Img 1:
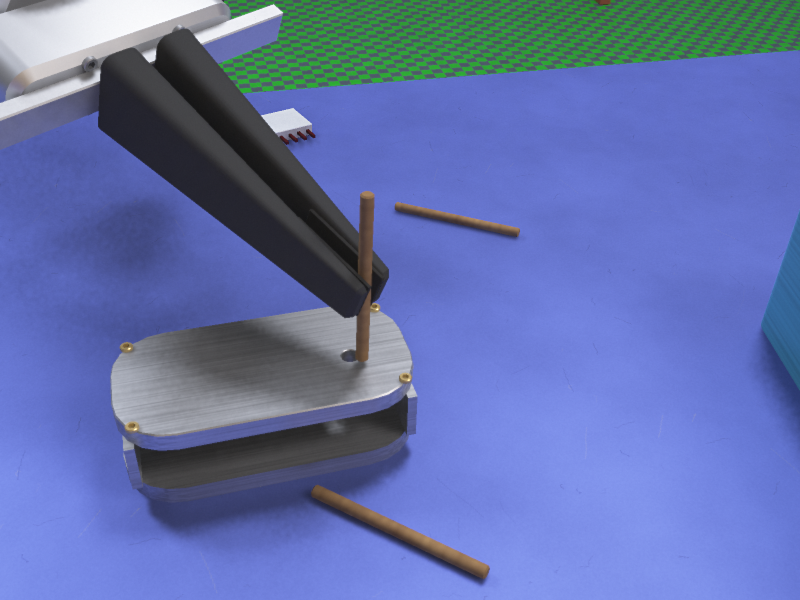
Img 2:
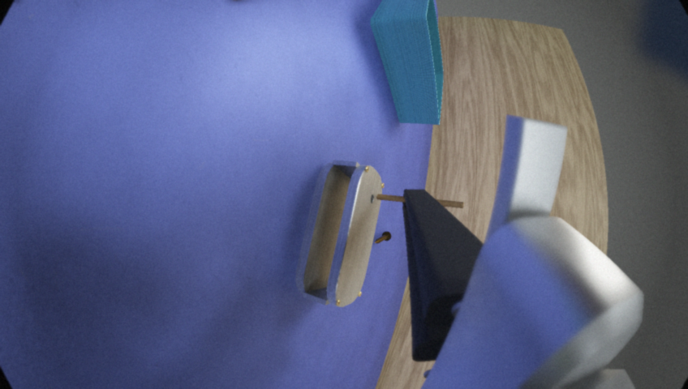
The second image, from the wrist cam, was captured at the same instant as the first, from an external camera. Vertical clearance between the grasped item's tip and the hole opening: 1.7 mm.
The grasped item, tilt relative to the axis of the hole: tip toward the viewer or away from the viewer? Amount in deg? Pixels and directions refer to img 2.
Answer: 0 degrees
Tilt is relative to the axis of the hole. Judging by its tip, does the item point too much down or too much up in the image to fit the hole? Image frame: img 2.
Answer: down
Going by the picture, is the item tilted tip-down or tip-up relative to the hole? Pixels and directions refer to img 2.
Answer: tip-down
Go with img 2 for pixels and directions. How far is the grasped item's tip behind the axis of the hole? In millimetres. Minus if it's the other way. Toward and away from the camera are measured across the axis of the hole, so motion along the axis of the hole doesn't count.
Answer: 5
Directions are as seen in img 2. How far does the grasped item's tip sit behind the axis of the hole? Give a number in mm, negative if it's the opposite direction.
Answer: 5
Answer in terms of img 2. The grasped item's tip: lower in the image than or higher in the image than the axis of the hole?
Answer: higher
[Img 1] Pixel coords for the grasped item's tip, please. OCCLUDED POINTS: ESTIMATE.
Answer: (361, 358)
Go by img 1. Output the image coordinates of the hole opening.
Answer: (350, 355)
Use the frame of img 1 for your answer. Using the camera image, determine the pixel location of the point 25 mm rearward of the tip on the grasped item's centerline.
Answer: (364, 293)
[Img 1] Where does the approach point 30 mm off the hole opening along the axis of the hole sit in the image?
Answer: (348, 278)
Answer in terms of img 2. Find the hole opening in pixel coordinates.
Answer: (372, 198)
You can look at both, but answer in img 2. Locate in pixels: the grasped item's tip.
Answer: (377, 196)
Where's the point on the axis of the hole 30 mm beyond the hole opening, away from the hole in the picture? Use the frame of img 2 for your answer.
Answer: (416, 205)
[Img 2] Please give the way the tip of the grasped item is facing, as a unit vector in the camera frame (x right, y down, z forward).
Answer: [-0.90, -0.09, 0.43]
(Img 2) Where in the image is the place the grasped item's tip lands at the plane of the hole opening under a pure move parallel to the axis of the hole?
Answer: (374, 196)
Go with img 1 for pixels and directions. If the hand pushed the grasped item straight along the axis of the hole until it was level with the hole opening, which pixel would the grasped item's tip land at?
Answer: (362, 362)
